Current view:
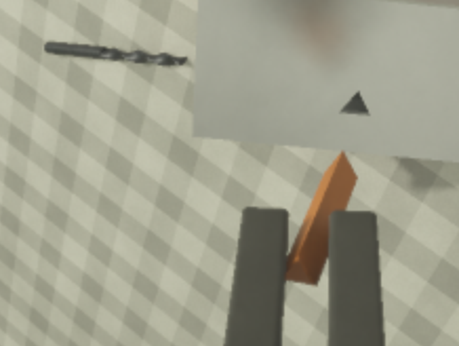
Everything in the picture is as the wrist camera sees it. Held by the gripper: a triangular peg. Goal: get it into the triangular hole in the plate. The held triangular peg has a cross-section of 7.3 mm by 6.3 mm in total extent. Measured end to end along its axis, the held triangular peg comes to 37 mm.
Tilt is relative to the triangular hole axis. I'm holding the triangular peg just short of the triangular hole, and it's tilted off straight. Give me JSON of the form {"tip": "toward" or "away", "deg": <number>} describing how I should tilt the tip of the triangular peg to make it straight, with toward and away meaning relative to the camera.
{"tip": "toward", "deg": 4}
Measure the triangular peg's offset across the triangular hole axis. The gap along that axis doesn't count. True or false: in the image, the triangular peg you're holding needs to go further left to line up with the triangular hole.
False
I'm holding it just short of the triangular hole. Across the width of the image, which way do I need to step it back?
To the right.
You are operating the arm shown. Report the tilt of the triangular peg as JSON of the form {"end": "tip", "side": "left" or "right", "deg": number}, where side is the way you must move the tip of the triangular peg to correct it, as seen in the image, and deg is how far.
{"end": "tip", "side": "left", "deg": 14}
